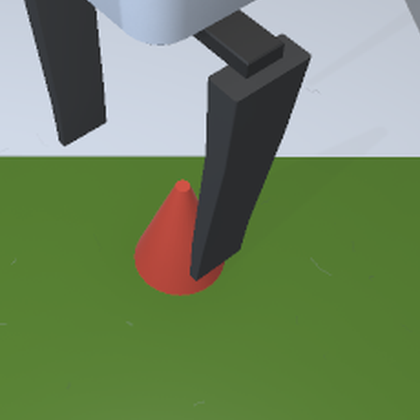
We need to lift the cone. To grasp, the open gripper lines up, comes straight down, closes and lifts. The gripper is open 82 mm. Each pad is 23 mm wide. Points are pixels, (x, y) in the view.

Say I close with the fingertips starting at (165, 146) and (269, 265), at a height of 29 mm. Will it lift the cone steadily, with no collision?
No.
